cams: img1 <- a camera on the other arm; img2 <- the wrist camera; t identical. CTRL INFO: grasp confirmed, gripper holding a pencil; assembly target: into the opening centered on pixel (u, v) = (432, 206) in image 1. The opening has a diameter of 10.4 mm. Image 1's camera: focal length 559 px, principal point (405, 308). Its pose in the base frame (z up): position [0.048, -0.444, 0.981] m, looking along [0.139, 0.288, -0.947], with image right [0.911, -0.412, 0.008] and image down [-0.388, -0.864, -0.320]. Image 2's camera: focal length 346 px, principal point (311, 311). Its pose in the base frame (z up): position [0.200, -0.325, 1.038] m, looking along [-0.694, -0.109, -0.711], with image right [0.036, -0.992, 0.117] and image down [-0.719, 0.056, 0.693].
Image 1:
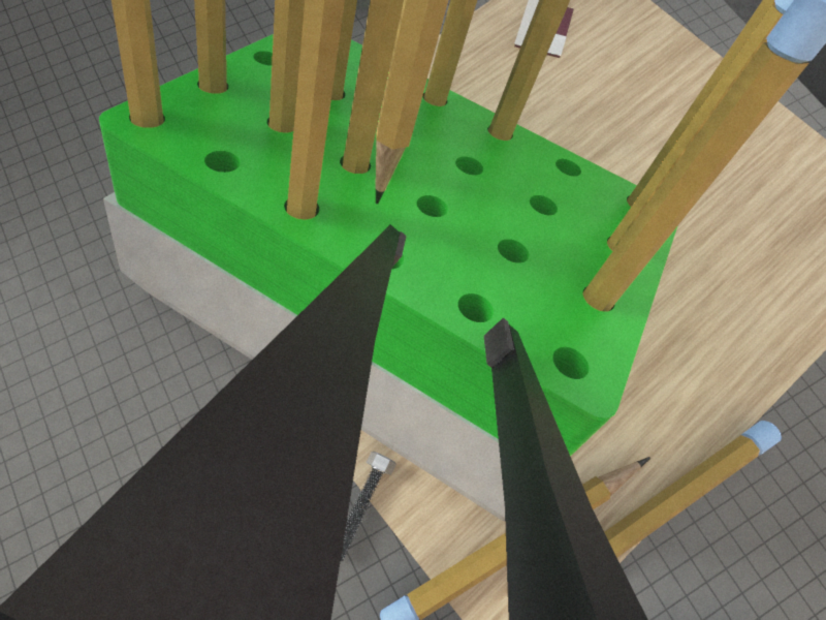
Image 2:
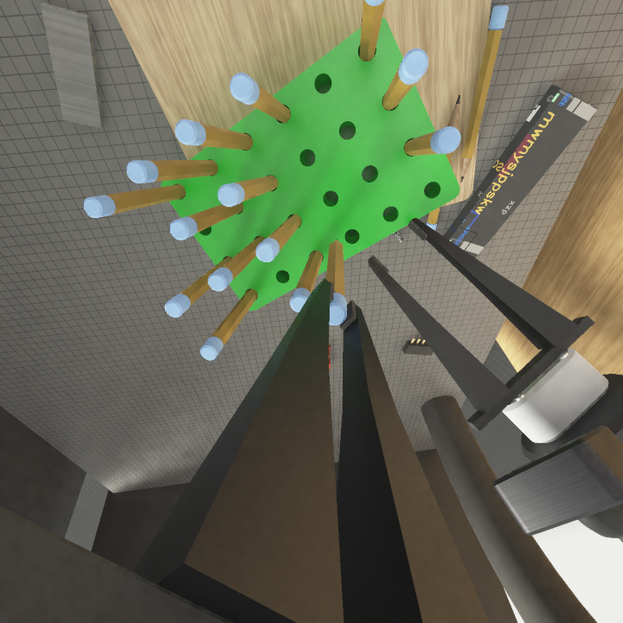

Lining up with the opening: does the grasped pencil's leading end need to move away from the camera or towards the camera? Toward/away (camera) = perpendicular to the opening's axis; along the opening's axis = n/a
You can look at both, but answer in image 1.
away
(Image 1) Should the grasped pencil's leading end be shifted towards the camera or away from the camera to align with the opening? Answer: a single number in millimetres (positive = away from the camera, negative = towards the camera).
19.9
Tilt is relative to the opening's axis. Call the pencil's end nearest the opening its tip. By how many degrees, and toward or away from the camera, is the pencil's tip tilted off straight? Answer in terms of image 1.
2 degrees, away from the camera.
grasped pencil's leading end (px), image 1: (376, 203)
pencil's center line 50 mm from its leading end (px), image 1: (418, 28)
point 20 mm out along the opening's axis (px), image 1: (450, 154)
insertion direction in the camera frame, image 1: [-0.22, 0.62, 0.75]
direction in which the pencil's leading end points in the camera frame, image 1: [-0.22, 0.59, 0.78]
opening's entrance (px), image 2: (330, 198)
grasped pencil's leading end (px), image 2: (336, 239)
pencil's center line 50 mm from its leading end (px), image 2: (335, 261)
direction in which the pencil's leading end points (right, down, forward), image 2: [0.07, -0.43, 0.90]
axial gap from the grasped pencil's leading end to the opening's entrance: 10.9 mm
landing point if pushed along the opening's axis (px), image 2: (337, 236)
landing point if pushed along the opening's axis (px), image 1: (370, 231)
